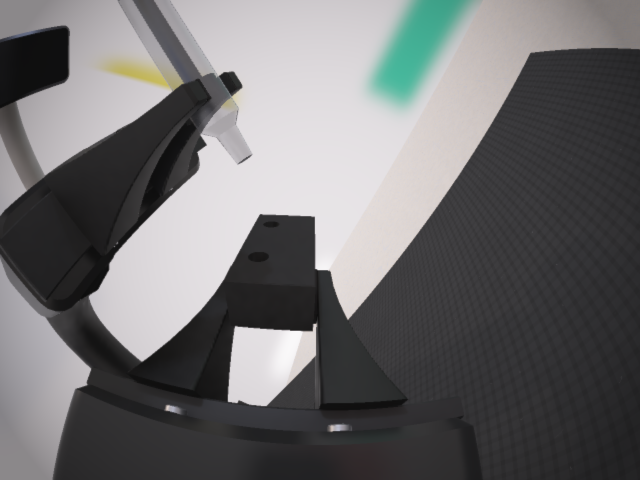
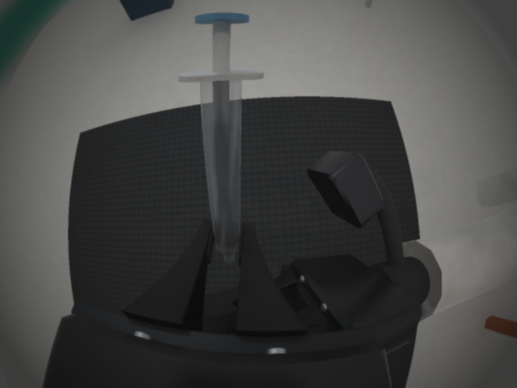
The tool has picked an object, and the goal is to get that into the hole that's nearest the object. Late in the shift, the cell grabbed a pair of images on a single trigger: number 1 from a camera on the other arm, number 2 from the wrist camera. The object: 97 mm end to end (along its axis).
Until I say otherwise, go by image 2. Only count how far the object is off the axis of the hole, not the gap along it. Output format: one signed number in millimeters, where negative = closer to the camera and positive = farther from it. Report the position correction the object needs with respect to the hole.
2.3

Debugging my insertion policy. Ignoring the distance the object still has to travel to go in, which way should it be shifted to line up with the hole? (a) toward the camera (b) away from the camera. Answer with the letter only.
b

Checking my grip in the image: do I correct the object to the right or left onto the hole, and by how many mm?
Left, 3.1 mm

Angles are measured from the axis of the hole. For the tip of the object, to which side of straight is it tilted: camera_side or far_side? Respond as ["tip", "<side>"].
["tip", "far_side"]

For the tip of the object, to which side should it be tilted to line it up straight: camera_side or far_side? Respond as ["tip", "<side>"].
["tip", "camera_side"]

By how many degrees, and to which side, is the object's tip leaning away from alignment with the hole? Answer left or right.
6.0 degrees, left
